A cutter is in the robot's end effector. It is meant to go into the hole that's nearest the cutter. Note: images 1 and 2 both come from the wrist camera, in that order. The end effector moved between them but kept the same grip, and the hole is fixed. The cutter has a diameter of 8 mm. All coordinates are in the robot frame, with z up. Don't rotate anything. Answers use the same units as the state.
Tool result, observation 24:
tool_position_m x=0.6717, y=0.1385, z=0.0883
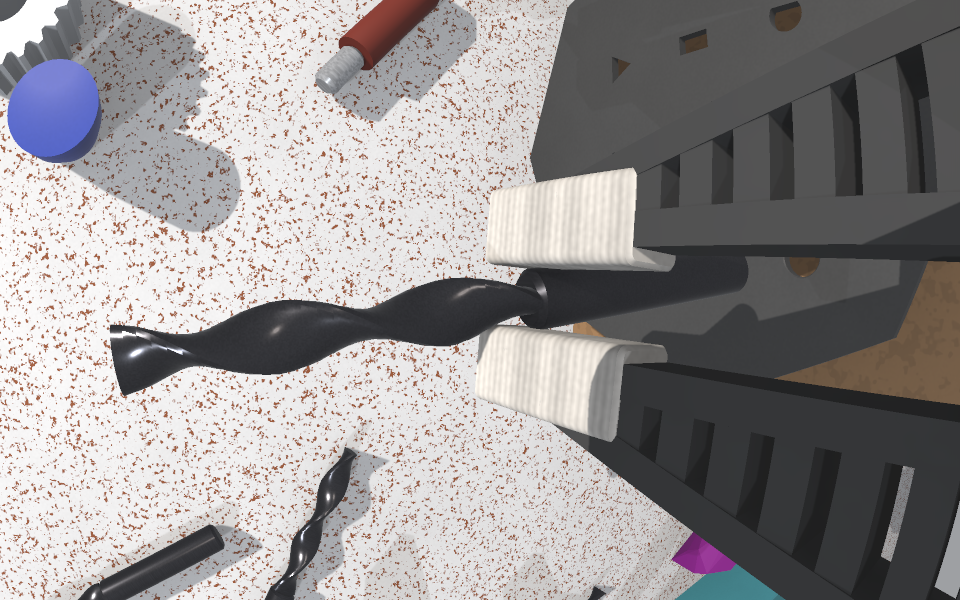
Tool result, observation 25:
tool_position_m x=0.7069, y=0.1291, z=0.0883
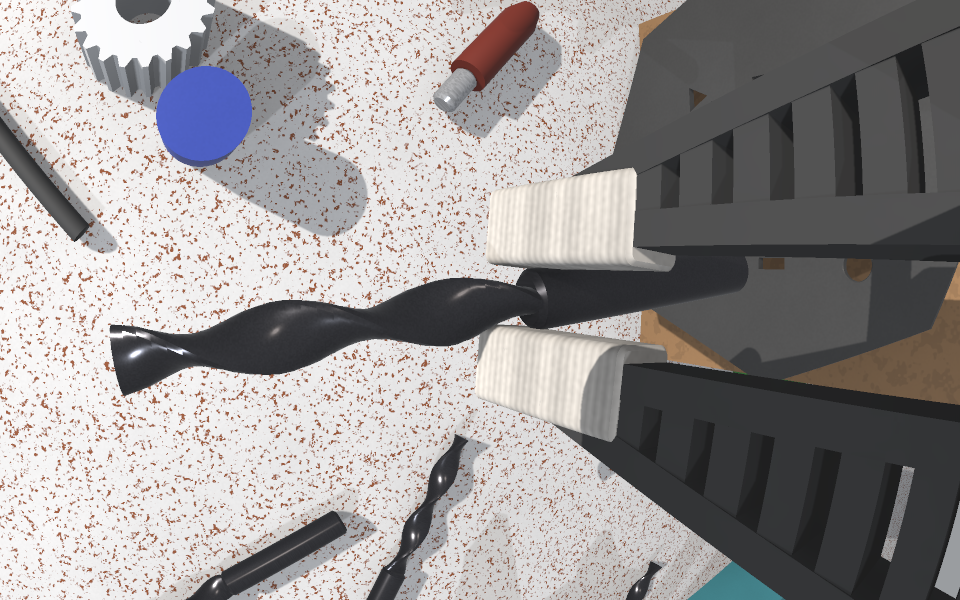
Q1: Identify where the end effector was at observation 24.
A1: x=0.6717, y=0.1385, z=0.0883

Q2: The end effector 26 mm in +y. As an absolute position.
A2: x=0.7069, y=0.1551, z=0.0883
